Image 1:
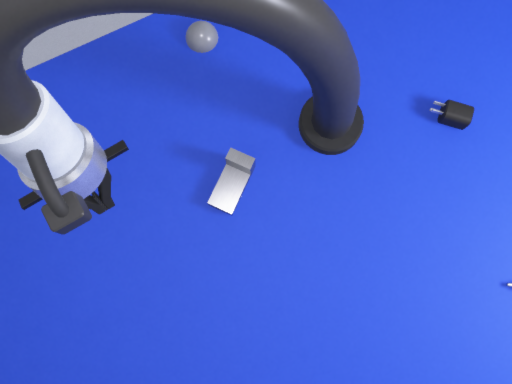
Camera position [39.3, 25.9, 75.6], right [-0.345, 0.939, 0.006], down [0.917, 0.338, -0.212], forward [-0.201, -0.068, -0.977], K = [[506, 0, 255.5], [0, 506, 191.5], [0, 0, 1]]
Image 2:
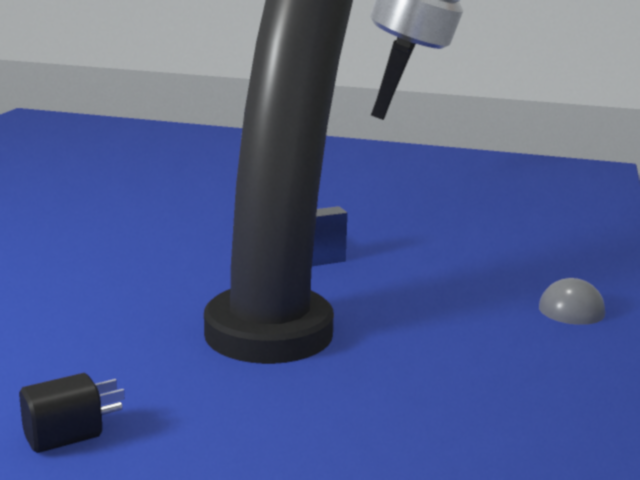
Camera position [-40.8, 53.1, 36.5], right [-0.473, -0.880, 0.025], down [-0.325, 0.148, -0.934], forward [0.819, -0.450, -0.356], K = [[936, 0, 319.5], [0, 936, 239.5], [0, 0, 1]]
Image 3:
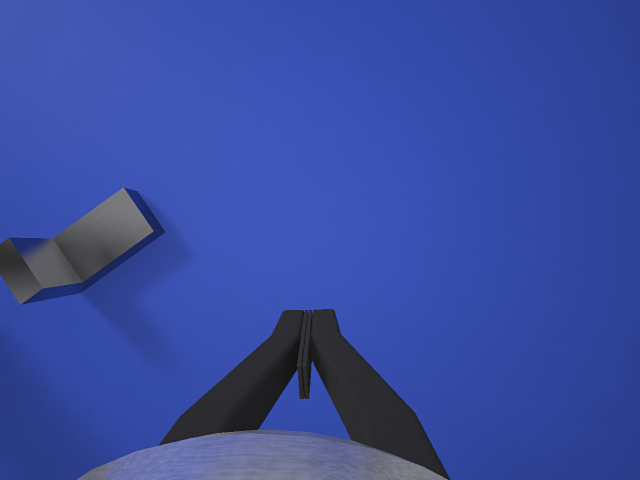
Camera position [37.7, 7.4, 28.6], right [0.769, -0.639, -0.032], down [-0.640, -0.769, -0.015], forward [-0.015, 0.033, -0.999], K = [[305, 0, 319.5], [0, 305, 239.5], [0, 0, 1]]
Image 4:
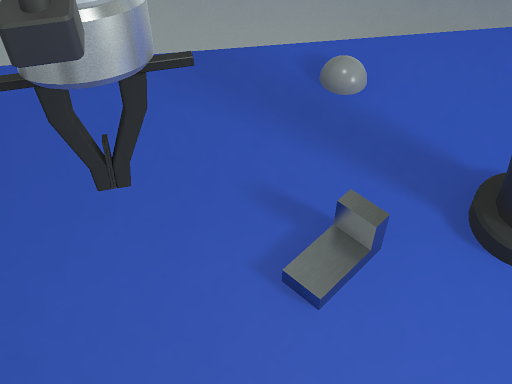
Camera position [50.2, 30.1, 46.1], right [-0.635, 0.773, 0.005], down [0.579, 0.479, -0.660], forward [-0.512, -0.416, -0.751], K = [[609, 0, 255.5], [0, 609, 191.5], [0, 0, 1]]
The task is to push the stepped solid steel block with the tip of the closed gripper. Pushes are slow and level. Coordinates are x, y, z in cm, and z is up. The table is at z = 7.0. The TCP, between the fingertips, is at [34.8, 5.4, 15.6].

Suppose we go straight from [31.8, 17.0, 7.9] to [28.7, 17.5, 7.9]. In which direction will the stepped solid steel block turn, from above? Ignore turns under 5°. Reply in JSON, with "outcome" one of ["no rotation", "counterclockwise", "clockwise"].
{"outcome": "no rotation"}
